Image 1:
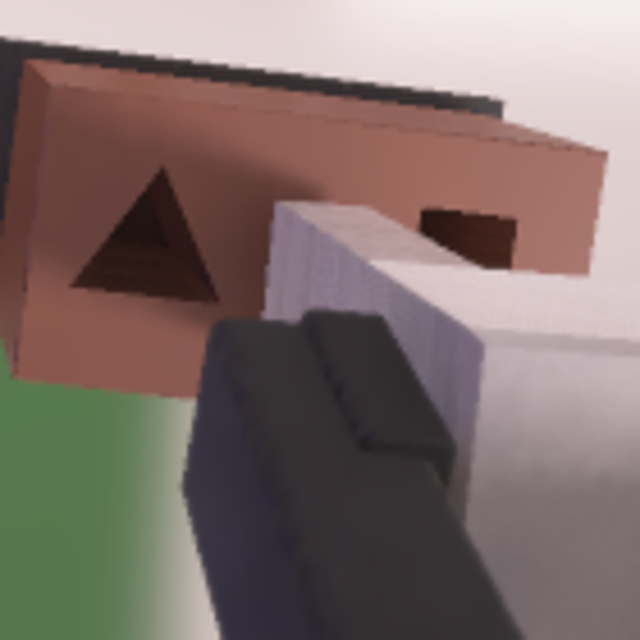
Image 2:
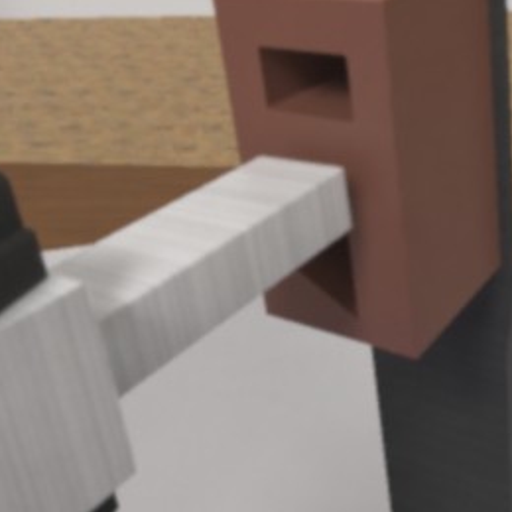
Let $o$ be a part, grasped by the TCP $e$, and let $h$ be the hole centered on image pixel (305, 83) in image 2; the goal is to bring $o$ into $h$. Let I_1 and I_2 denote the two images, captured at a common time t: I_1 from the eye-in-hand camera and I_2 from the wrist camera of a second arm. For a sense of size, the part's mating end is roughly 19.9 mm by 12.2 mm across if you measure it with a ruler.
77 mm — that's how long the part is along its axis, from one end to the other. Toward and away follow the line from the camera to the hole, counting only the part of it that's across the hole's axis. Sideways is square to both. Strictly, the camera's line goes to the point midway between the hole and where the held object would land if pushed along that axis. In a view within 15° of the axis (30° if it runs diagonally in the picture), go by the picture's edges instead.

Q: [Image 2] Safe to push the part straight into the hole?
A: Not yet. Turn the part 2.2 deg clockwise, as seen from its rear end. Shift the part 17.3 mm toward the top of the picture and 9.6 mm toward the viewer. Then push it straight in.

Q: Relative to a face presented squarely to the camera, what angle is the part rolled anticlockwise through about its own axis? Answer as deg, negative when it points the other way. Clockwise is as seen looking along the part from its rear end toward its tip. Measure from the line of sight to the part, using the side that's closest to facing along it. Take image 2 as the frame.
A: -31.5
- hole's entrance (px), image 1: [458, 289]
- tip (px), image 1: [315, 281]
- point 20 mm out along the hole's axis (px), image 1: [526, 333]
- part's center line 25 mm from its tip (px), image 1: [386, 337]
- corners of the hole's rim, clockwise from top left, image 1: [421, 206], [518, 218], [494, 372], [398, 360]
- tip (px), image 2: [304, 191]
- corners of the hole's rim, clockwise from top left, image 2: [257, 46], [346, 55], [354, 122], [267, 109]
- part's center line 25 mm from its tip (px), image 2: [204, 254]
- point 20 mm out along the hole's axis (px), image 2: [226, 120]
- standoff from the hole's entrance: 4.5 mm
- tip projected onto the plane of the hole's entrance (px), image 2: [319, 182]
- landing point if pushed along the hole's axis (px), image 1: [305, 273]
